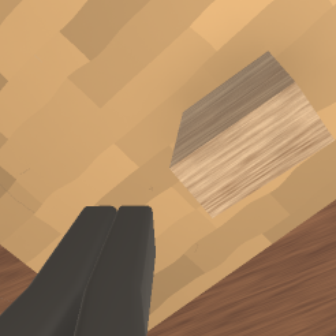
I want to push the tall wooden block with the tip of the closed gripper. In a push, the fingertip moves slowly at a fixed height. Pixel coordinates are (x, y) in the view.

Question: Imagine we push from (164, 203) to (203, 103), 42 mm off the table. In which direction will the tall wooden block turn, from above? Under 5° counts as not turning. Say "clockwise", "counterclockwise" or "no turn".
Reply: clockwise
